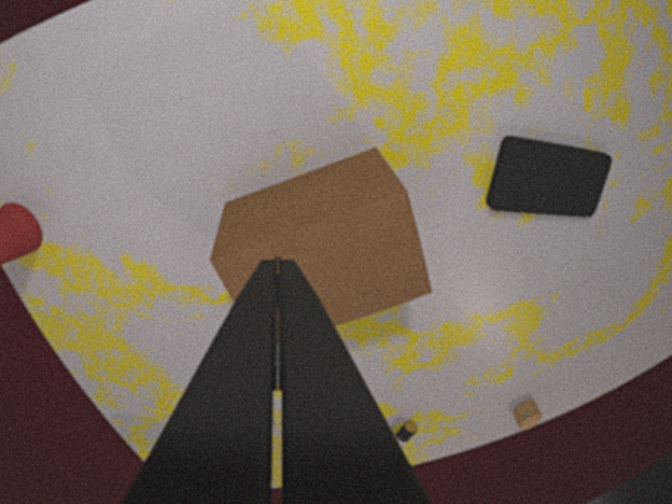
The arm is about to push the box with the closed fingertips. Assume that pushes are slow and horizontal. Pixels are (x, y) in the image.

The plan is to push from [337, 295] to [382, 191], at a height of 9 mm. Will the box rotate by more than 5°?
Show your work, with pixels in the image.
In the image, it goes mostly up.
The center of mass is at [321, 245]. Projected to the push's height, it's at [317, 224].
The push's line passes right of the center of mass.
Pushing up, right of the center of mass, turns it counterclockwise.
Answer: Yes.
